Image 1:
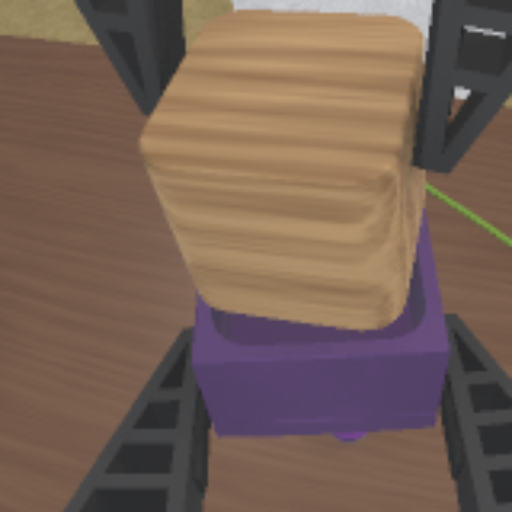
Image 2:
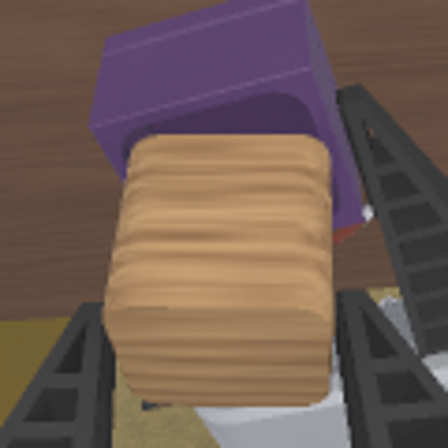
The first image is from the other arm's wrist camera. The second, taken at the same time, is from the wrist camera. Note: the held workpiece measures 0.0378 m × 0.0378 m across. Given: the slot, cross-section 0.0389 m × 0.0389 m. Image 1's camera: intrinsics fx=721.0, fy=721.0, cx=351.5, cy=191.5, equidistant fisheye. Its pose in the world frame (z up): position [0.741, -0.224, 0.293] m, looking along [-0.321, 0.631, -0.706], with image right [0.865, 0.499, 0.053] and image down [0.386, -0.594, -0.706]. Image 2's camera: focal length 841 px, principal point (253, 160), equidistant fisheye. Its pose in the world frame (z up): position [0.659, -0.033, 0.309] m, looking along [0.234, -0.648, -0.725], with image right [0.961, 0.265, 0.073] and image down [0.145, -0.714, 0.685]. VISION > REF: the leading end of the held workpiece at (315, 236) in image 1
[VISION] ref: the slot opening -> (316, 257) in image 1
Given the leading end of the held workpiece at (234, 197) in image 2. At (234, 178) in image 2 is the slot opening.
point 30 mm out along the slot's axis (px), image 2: (235, 296)
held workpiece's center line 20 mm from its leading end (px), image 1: (300, 161)
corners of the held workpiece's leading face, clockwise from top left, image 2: (128, 135), (327, 133), (325, 251), (156, 250)
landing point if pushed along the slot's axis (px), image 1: (316, 256)
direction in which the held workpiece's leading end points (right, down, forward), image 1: [0.08, 0.66, 0.74]

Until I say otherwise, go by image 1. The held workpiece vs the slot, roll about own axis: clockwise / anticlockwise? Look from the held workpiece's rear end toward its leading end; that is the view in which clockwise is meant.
clockwise

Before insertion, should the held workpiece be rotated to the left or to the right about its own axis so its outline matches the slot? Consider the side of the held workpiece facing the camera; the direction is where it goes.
right
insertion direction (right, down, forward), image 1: [0.00, 0.71, 0.70]

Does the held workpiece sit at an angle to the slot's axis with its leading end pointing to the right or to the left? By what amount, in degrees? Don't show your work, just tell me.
5 degrees right

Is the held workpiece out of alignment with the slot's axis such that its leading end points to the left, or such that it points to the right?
right

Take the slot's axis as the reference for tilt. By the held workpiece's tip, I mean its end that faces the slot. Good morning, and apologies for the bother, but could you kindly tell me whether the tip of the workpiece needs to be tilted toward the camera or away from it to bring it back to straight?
Toward

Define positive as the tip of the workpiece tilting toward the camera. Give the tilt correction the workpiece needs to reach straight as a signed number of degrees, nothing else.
3

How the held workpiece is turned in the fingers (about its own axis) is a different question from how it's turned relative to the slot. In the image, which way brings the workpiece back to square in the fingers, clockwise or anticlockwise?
clockwise

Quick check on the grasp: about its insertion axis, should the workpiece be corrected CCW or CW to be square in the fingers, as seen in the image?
CW
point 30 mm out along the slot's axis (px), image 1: (309, 137)
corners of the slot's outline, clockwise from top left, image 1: (221, 190), (406, 182), (430, 336), (208, 346)
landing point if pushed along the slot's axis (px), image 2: (234, 177)
